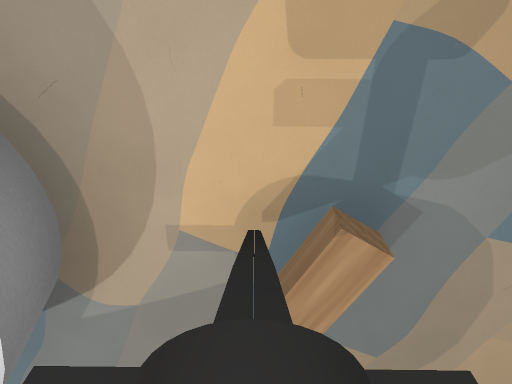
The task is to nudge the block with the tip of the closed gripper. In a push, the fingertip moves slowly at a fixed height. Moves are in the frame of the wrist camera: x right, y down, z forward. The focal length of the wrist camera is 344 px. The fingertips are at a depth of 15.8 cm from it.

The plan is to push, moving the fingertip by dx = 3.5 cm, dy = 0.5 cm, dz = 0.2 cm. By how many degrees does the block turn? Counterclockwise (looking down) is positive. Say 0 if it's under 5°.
-24

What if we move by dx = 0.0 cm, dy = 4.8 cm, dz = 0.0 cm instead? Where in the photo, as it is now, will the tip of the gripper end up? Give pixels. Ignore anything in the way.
(254, 338)

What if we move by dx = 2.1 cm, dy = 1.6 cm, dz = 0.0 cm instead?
(299, 269)

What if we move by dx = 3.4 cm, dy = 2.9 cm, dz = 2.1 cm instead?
(320, 283)
